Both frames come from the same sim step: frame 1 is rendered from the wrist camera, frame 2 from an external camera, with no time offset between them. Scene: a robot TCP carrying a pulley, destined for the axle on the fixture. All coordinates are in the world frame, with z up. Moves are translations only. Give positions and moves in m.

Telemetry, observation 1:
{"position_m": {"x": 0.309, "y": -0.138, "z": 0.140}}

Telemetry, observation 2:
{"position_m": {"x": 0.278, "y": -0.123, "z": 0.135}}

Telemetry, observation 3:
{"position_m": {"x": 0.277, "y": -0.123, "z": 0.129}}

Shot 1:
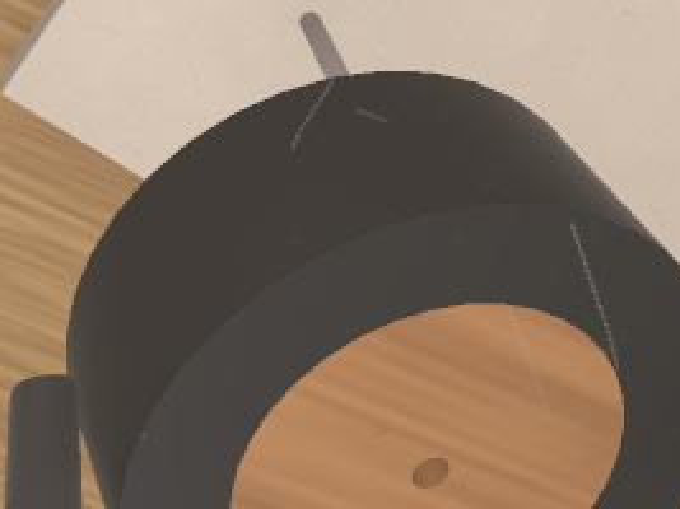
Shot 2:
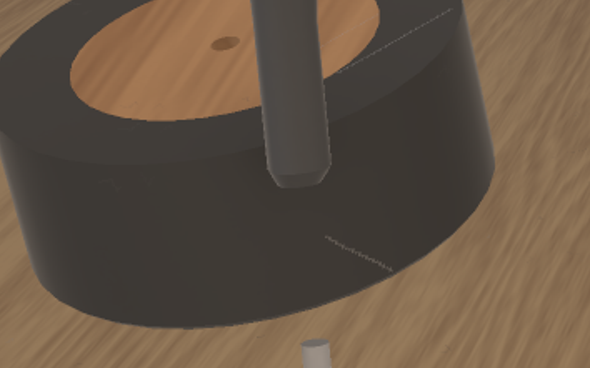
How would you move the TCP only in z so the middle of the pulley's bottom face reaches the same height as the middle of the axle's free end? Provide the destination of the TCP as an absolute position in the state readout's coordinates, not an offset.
{"x": 0.277, "y": -0.123, "z": 0.115}
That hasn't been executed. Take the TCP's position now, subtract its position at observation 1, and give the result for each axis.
{"x": -0.032, "y": 0.015, "z": -0.011}
